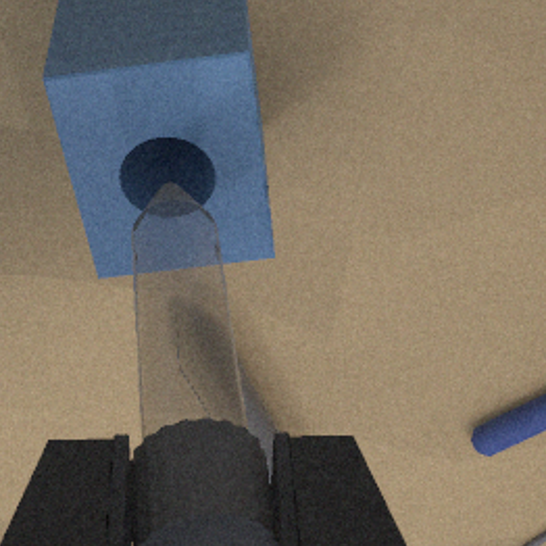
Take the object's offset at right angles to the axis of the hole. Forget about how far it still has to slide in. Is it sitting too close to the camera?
No
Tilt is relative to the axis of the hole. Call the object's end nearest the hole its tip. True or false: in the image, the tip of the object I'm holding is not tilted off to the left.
False
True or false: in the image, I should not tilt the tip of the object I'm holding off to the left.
True
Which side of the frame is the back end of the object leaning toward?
Right
